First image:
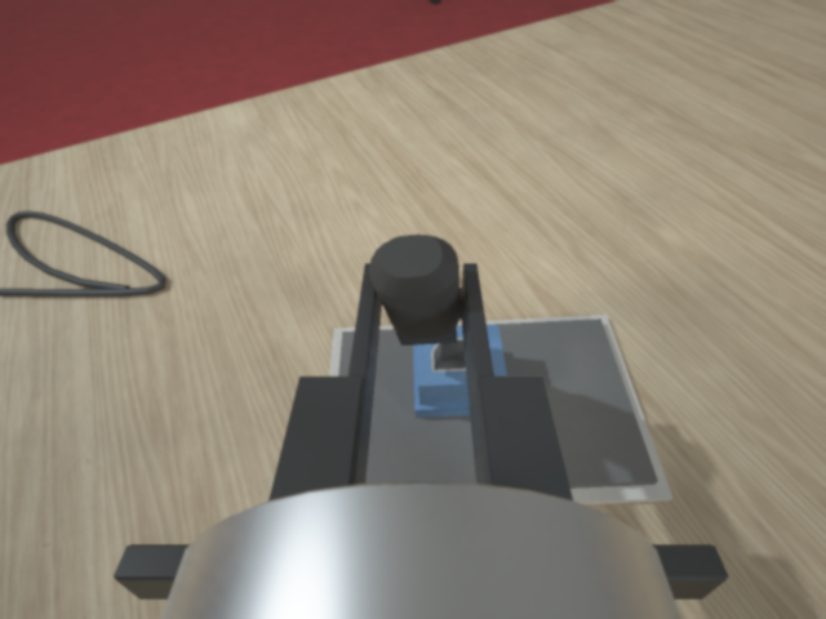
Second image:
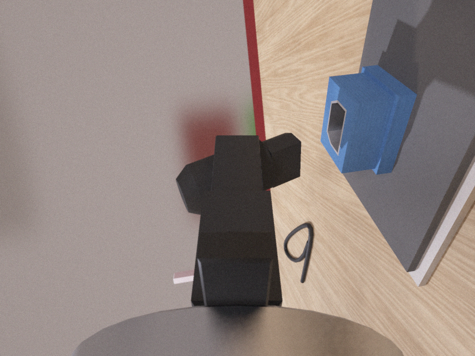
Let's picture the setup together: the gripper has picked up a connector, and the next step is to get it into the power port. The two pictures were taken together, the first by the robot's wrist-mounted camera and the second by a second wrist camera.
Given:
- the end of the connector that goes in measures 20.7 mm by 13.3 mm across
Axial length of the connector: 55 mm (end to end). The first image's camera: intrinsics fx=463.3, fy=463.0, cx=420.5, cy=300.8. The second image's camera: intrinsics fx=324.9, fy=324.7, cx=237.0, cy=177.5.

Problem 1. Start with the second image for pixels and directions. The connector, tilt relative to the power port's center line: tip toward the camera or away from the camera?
away
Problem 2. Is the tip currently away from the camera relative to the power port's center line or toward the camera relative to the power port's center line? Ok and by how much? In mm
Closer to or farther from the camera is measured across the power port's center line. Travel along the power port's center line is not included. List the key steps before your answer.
The second image: tip at x=293, y=152, power port at x=335, y=125
The first image: tip at x=429, y=327, power port at x=459, y=353
Let g be the gap along the axis, d the offset away from the second image's camera, and s the offset downward in the second image
s ≈ 9.7 mm
In the second image it looks 19.9 mm out along the axis: 0.92 g + 0.39 d - 0.01 s = 19.9
In the first image it looks -11.9 mm across the axis (right is positive): -0.67 d - 0.74 s = -11.9
Solving: g = 18.7 mm, d = 7.0 mm
Answer: 7.0 mm away
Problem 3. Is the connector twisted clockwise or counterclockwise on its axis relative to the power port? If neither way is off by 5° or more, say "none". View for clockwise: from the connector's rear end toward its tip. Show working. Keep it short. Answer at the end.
Across its tip, its midline runs from x=293, y=168 to x=293, y=134
Matched to the power port, that would run from x=293, y=168 to x=293, y=133
So it's rolled about 2° clockwise
Answer: none
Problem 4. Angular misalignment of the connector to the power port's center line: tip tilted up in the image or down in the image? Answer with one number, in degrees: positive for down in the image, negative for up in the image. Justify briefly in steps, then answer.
Tip at x=293, y=152
50 mm back along its center line: x=193, y=191
If it were straight, that would be at x=186, y=166
The difference has a component of 24.2 px down in the image
At about 2.24 px/mm, that's 24.2 / 2.24 = 10.8 mm
Its rear end leans asin(10.8 / 50) = 12° that way, so its tip points up in the image
Answer: -12
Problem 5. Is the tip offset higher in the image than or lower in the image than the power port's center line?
lower
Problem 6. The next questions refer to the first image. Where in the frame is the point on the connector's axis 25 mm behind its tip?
x=422, y=301
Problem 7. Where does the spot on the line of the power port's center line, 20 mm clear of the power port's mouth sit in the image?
x=461, y=324
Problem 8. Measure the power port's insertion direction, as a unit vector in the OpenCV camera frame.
[0.04, 0.63, 0.77]
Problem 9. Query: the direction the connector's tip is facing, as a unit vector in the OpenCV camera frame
[0.10, 0.39, 0.91]
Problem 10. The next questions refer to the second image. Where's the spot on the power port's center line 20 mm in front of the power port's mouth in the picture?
x=292, y=130
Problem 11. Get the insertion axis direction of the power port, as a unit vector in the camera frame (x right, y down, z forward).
[0.99, -0.14, 0.09]
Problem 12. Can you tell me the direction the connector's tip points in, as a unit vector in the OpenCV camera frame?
[0.90, -0.36, 0.24]
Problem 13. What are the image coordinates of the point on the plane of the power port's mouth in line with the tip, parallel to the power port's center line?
x=331, y=147
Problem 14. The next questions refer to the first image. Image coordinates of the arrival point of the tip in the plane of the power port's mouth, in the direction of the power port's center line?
x=430, y=355
